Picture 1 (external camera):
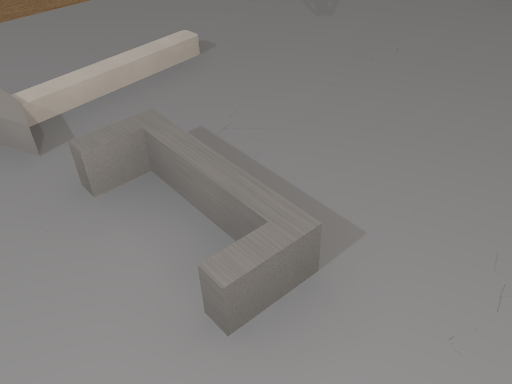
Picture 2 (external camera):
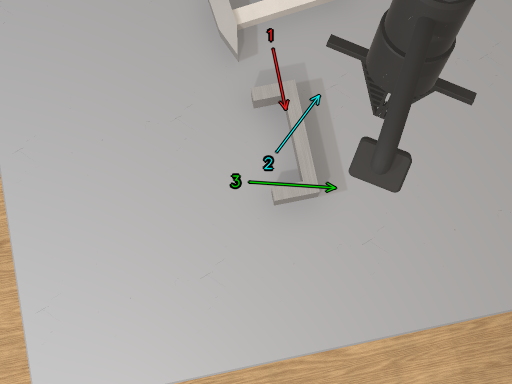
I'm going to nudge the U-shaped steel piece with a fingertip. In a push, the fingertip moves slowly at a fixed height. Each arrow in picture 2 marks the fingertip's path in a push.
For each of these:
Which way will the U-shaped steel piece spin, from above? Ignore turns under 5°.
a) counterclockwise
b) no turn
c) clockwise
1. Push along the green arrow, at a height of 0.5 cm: a
